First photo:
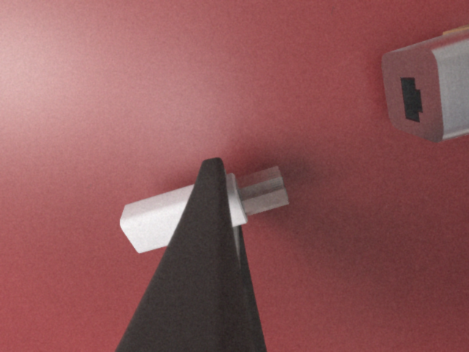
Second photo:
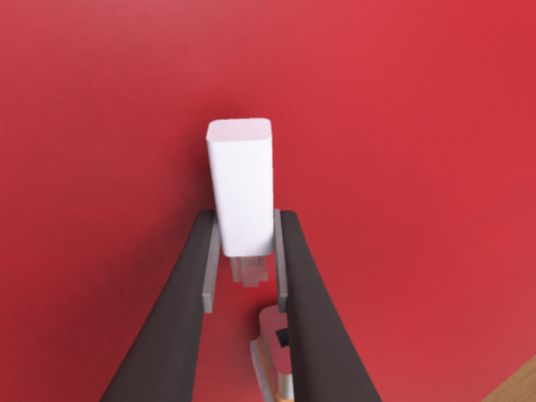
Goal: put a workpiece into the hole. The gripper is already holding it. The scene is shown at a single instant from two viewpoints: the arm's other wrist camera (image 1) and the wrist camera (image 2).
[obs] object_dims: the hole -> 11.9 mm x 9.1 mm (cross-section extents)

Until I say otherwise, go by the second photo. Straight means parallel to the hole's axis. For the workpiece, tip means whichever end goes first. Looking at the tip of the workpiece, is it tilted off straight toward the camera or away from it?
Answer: Away
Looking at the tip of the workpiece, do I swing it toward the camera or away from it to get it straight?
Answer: Toward
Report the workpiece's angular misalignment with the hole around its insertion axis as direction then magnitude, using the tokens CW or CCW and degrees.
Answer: CW 15.0
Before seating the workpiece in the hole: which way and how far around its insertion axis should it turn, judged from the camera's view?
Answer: counterclockwise 15.0°
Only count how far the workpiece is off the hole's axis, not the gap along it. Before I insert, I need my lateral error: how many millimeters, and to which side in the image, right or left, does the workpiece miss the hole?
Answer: 15.2 mm, left
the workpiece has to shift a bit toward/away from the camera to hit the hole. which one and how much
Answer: away, 4.3 mm
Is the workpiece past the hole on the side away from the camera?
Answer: No
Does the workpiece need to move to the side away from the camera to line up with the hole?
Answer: Yes
